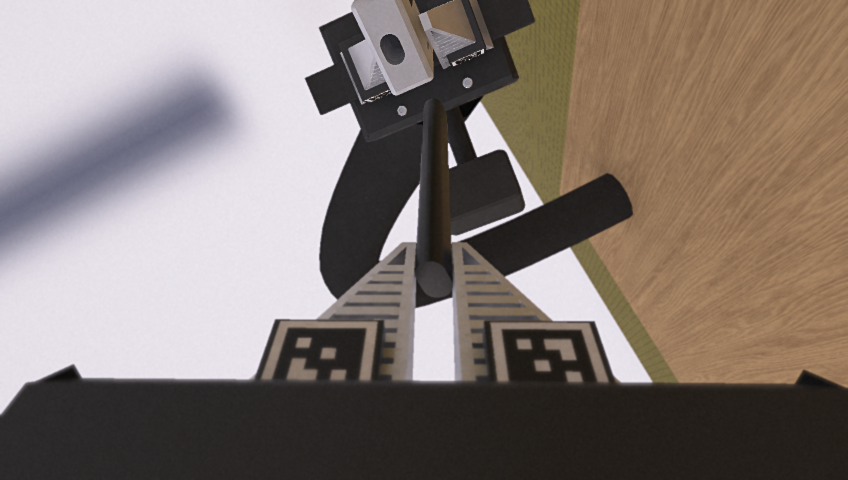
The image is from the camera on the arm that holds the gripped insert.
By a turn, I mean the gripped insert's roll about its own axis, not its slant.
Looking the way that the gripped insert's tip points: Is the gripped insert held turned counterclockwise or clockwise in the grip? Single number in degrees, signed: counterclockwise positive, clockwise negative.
24
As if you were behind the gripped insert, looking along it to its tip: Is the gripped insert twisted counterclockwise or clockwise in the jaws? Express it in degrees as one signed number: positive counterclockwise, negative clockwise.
24
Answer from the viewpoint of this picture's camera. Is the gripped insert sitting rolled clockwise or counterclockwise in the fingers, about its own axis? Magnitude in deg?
24° counterclockwise
